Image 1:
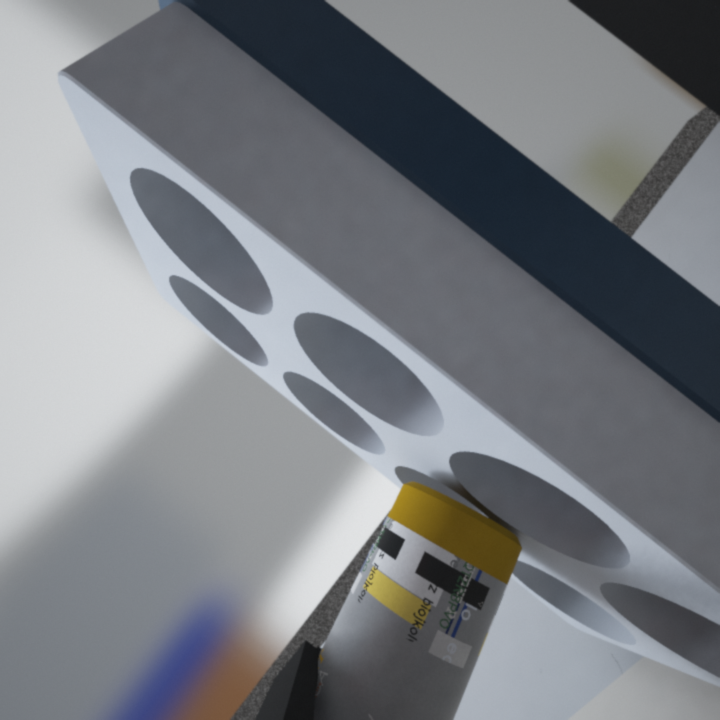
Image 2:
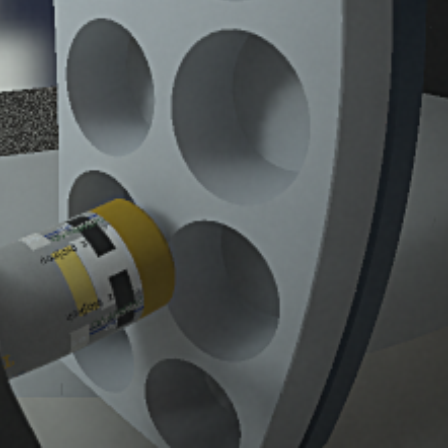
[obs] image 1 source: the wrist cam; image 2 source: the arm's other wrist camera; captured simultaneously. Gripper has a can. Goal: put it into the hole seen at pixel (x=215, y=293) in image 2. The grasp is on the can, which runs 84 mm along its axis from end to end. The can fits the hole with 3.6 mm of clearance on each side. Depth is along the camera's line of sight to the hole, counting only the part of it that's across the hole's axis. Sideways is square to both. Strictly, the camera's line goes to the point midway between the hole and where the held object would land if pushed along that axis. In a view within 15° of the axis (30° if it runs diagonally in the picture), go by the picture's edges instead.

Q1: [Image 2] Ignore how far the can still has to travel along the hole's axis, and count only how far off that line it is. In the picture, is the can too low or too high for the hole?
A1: It's too high in the picture.

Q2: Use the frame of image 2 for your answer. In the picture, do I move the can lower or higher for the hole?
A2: Move it lower in the picture.

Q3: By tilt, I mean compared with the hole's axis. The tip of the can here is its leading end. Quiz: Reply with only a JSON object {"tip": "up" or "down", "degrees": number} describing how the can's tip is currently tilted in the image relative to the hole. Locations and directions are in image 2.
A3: {"tip": "up", "degrees": 2}

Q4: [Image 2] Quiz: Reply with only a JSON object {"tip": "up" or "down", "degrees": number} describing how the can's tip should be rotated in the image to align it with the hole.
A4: {"tip": "down", "degrees": 2}

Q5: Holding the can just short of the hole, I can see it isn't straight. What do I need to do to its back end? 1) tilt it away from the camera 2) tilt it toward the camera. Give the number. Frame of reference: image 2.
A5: 2

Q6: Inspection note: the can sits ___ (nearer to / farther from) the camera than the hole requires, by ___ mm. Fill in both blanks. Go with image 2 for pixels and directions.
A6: Farther from, 17.9 mm
